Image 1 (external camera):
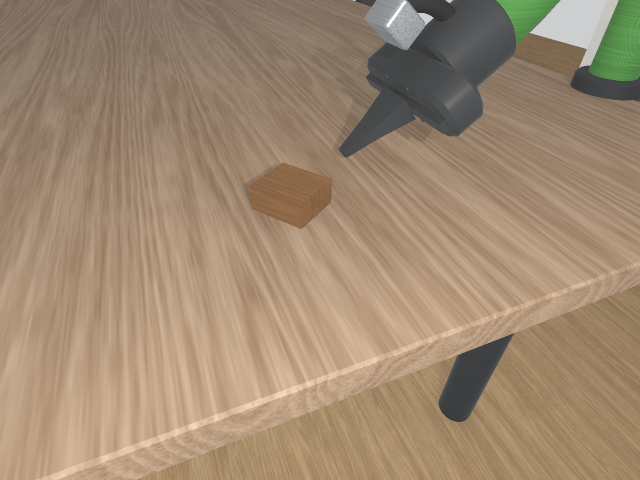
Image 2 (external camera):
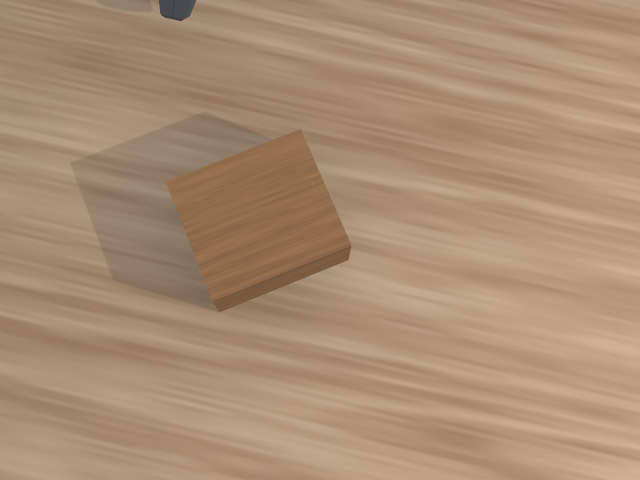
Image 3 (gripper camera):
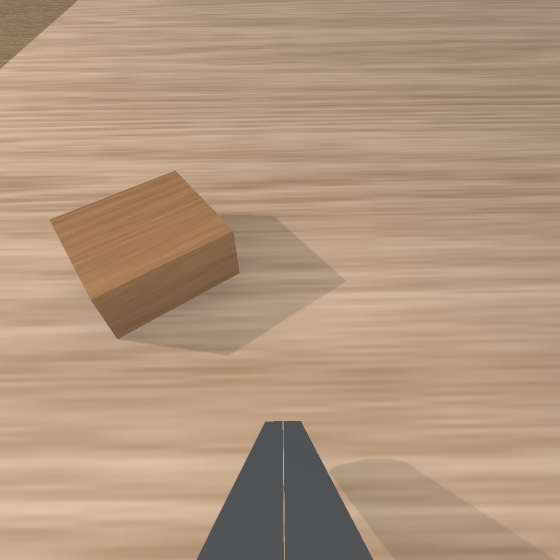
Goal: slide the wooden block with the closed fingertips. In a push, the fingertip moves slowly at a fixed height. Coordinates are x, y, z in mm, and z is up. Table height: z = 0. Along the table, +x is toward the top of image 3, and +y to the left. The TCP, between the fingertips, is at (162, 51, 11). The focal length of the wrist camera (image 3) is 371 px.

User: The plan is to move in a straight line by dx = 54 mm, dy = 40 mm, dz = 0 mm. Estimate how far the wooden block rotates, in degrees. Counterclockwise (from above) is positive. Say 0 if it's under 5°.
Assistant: 0

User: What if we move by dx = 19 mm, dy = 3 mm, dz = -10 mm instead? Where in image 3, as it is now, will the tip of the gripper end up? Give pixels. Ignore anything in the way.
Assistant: (271, 376)

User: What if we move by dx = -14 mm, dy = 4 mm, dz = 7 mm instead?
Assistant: (263, 492)
